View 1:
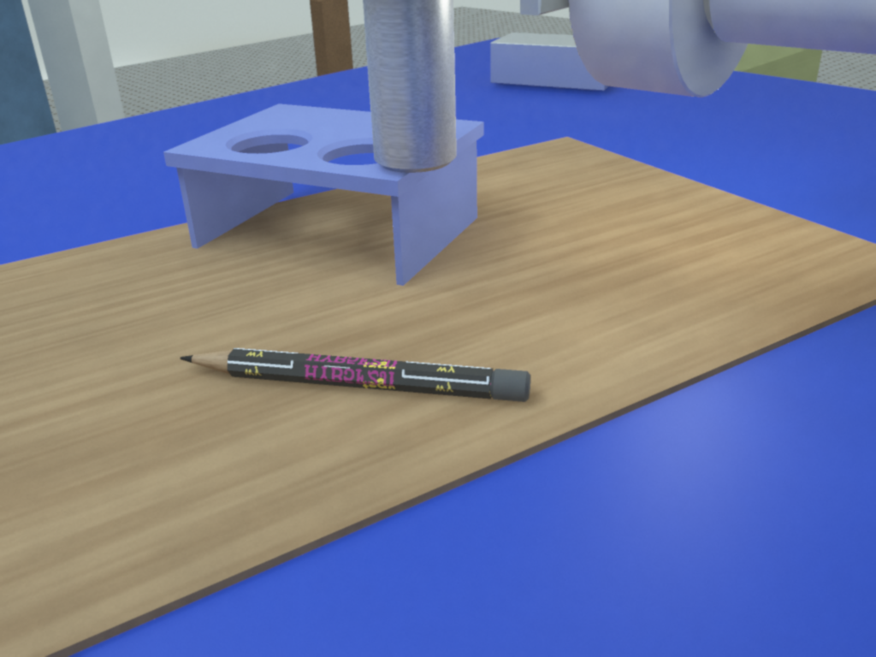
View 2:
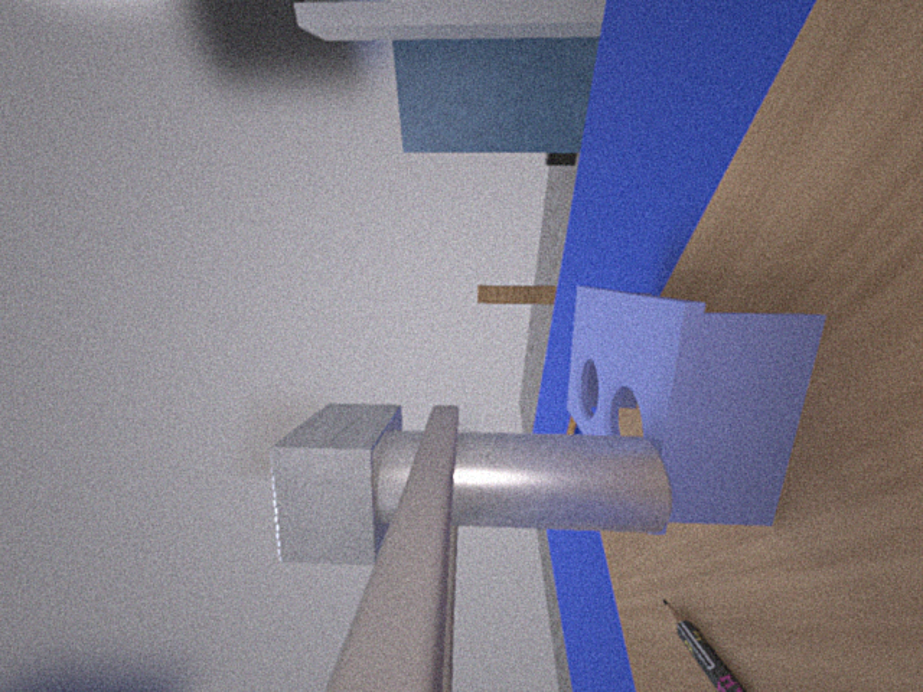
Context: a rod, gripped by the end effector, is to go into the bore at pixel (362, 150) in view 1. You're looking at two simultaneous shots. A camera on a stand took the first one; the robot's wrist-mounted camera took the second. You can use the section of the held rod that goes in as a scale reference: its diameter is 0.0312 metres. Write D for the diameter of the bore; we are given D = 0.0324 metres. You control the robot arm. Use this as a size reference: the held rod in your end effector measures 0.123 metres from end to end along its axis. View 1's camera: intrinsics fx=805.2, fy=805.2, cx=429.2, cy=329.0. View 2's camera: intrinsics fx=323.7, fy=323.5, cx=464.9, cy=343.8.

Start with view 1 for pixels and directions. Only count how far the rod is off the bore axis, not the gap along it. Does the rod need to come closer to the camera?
No.
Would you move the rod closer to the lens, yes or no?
No
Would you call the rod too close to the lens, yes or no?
Yes
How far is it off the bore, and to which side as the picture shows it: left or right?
20 mm to the right
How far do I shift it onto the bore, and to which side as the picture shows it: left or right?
20 mm to the left
